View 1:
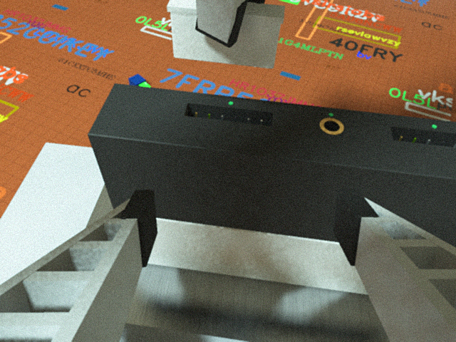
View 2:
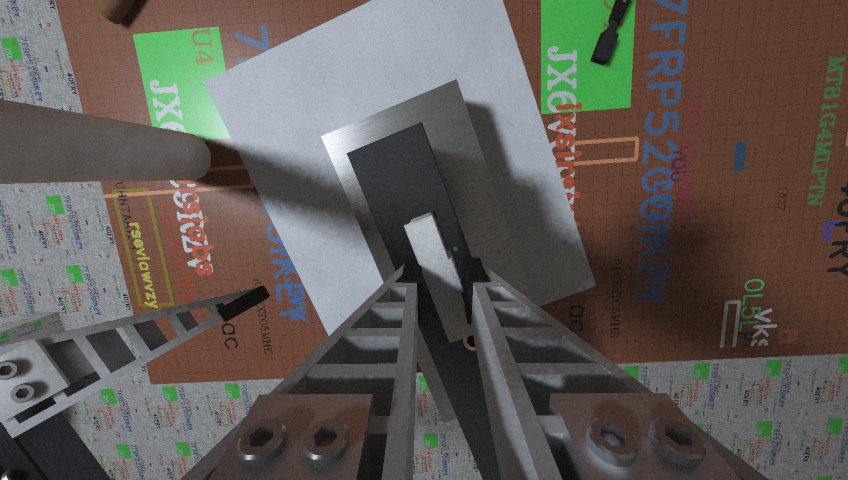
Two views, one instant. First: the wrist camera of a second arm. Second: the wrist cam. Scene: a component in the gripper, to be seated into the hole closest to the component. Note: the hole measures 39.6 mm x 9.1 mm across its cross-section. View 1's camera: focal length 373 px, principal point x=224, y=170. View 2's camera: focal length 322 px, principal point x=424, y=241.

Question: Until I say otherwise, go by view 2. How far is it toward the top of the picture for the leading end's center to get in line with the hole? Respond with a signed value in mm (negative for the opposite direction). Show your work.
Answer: Leading end at x=439, y=264, hole at x=440, y=254
Gap along the axis ≈ 28.9 mm
Pushed straight in, it lands at x=438, y=248
Its miss has a component of 6.0 px toward the top of the picture
Scale that way ≈ 2.11 px/mm
Offset = 6.0 / 2.11 = 2.8 mm
Answer: -2.8
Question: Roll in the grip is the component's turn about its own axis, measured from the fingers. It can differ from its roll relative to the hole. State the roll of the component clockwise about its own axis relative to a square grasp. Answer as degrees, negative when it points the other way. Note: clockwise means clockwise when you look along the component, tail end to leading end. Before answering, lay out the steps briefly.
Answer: Across its leading end, its midline runs from x=429, y=268 to x=450, y=260
Square in the fingers, that would run from x=428, y=264 to x=451, y=264
So it's rolled about 20° counterclockwise
Answer: -20
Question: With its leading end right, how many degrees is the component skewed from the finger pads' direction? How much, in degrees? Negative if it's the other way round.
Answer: 1
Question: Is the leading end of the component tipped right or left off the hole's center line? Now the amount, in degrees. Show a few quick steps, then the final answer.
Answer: Leading end at x=439, y=264
20 mm back along its center line: x=440, y=280
If it were straight, that would be at x=440, y=280
The difference has a component of 0.0 px right
At about 3.21 px/mm, that's 0.0 / 3.21 = 0.0 mm
Its tail end leans asin(0.0 / 20) = 0° that way
Answer: 0 degrees
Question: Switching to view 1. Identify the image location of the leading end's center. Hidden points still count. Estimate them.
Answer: x=224, y=57
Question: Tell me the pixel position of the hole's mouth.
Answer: x=228, y=114
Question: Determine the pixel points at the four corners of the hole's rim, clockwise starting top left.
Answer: x=187, y=102, x=273, y=112, x=272, y=126, x=183, y=115
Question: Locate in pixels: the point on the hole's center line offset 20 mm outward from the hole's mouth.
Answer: x=231, y=77
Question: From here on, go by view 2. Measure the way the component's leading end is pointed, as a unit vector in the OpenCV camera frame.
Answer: [0.03, -0.19, 0.98]
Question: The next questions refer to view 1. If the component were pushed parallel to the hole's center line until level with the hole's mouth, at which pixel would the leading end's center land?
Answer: x=222, y=113
